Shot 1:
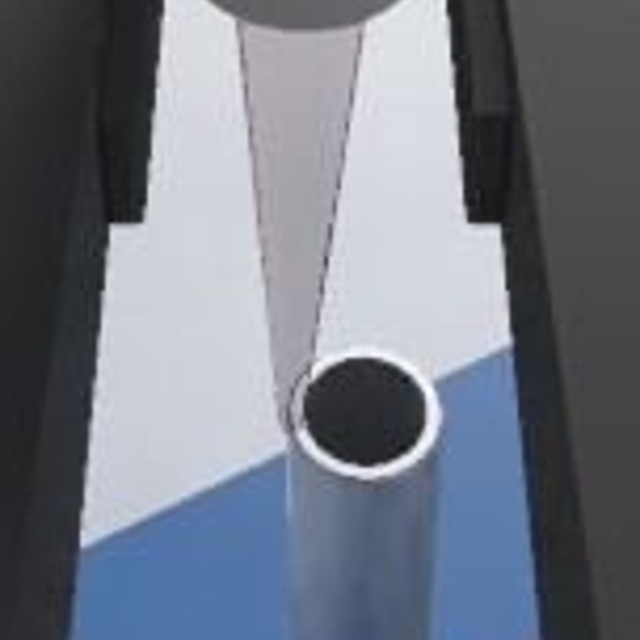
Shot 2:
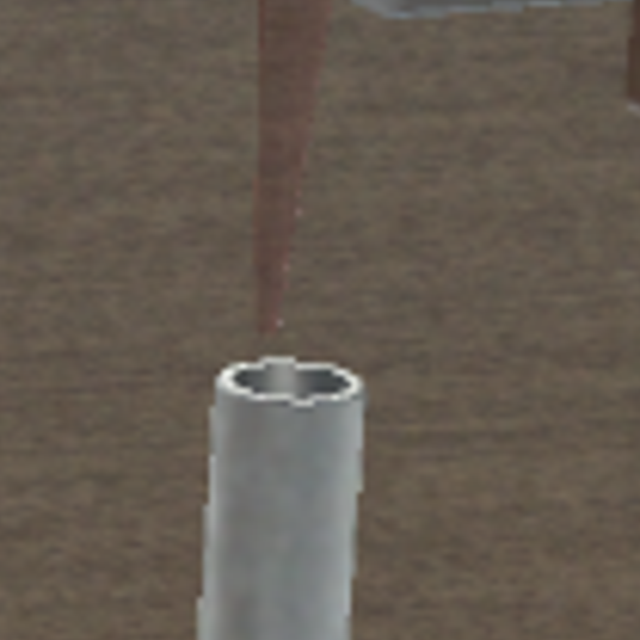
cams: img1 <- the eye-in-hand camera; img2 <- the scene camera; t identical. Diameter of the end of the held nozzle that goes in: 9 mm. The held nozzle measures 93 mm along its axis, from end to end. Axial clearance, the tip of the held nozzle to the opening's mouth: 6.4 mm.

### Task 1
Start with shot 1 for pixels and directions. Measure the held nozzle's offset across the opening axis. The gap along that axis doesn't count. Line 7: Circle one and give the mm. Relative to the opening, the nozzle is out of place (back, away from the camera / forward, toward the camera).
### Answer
Forward, toward the camera, 5.8 mm
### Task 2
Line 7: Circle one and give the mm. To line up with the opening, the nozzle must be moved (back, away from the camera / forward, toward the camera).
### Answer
Back, away from the camera, 5.8 mm
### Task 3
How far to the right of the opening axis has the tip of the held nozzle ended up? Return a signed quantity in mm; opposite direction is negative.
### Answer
-5.8
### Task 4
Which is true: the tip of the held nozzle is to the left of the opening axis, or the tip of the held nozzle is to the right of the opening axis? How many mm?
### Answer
left, 5.8 mm
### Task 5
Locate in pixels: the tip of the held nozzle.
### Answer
(291, 424)
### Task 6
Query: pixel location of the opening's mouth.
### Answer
(365, 410)
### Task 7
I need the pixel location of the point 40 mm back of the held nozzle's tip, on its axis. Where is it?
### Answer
(299, 50)
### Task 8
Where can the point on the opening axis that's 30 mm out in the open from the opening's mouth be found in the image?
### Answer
(373, 153)
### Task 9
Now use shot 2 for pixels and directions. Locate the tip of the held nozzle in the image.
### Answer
(266, 332)
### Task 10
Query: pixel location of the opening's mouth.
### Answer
(290, 381)
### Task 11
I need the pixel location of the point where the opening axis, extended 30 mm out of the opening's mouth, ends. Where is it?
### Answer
(314, 33)
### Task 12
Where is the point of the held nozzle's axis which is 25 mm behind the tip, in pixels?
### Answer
(292, 37)
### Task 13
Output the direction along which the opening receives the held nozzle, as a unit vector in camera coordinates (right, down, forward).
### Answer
[-0.02, 0.93, 0.38]
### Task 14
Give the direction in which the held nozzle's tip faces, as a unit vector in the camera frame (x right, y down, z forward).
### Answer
[-0.04, 0.92, 0.38]
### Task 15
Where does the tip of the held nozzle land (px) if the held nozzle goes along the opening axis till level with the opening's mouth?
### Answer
(261, 406)
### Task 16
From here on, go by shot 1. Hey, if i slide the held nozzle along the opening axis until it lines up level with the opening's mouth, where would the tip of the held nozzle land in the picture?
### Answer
(291, 474)
